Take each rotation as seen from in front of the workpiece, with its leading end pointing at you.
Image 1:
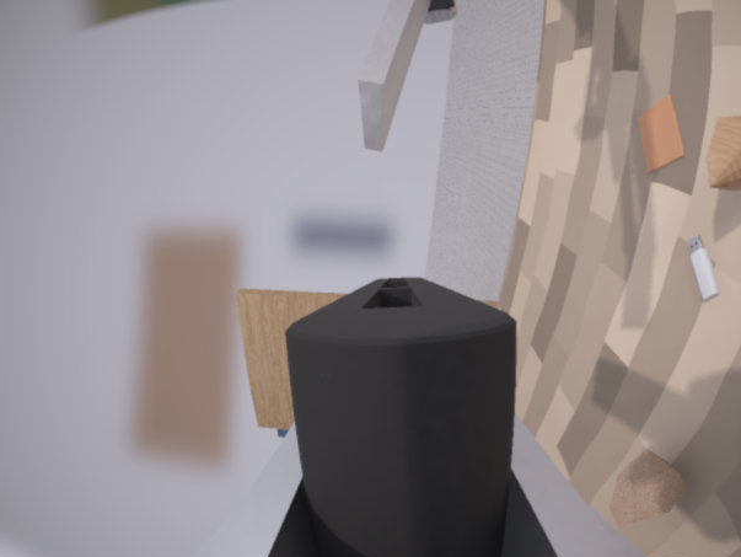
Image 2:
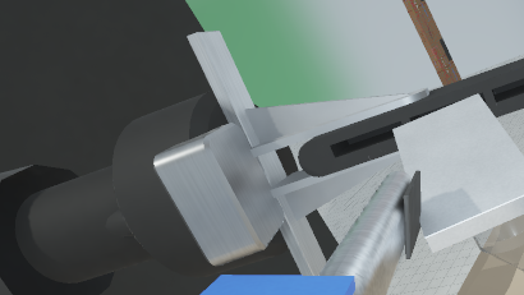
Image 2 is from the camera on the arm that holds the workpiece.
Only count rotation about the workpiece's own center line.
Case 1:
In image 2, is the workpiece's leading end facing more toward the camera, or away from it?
Away
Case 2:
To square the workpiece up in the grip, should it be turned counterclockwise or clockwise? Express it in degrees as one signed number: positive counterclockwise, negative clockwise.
19
